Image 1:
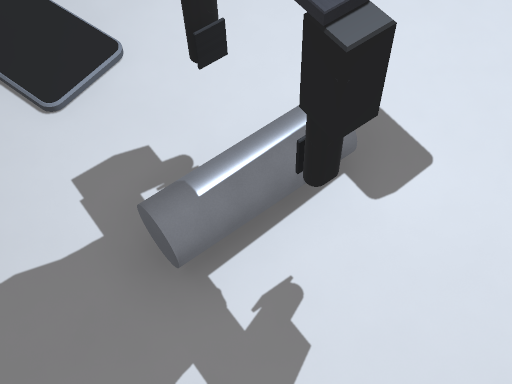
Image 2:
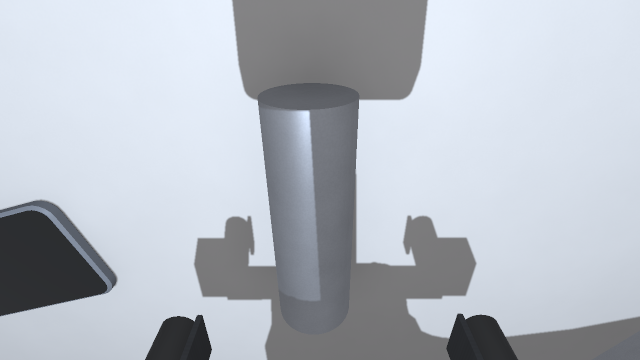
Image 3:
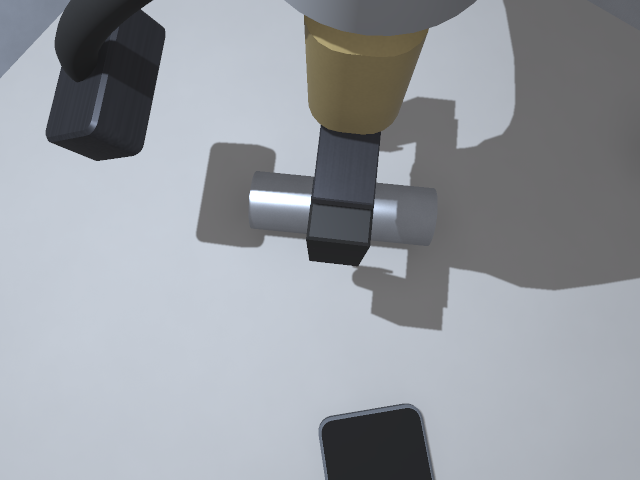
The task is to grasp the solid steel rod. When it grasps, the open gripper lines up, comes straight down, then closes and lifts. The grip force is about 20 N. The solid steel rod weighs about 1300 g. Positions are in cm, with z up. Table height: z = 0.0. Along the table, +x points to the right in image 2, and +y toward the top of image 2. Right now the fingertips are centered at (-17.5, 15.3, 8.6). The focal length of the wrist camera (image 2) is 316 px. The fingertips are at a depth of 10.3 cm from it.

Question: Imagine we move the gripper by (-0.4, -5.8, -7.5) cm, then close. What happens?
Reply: It swings in the fingers, since they grip too far from its center of mass.
